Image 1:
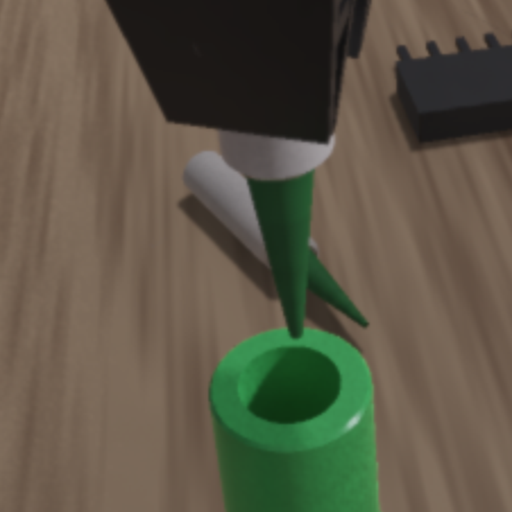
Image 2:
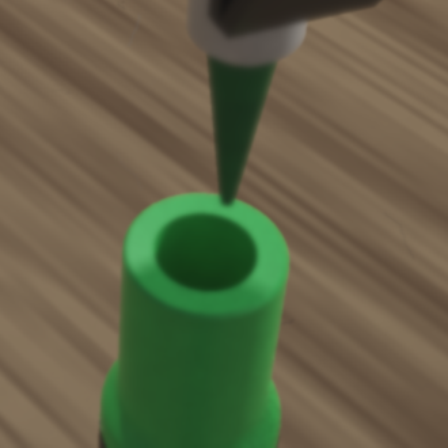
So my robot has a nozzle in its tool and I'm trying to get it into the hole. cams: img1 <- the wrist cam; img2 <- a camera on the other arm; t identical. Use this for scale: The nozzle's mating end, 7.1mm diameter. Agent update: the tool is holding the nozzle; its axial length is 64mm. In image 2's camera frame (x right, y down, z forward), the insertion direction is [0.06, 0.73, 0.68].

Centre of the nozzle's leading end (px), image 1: (296, 334)
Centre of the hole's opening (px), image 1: (289, 383)
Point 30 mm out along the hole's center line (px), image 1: (265, 152)
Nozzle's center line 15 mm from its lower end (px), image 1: (284, 218)
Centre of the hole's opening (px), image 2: (205, 251)
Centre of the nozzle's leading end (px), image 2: (226, 201)
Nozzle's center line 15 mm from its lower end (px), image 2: (238, 95)
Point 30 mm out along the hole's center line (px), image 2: (226, 38)
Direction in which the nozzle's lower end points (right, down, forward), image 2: [0.07, 0.73, 0.68]
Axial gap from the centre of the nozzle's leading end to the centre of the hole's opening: 7.9 mm
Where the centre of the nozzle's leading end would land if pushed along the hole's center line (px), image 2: (221, 252)
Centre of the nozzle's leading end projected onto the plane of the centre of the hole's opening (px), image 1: (301, 390)
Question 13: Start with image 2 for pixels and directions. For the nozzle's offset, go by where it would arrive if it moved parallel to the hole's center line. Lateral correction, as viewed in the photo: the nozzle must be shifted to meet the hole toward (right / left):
Left
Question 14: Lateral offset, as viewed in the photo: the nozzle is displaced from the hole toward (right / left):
Right
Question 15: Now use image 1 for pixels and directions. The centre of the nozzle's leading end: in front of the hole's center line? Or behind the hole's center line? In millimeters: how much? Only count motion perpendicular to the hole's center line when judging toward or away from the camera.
1.2 mm in front
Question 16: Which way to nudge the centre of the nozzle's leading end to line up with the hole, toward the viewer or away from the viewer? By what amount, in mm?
1.2 mm away
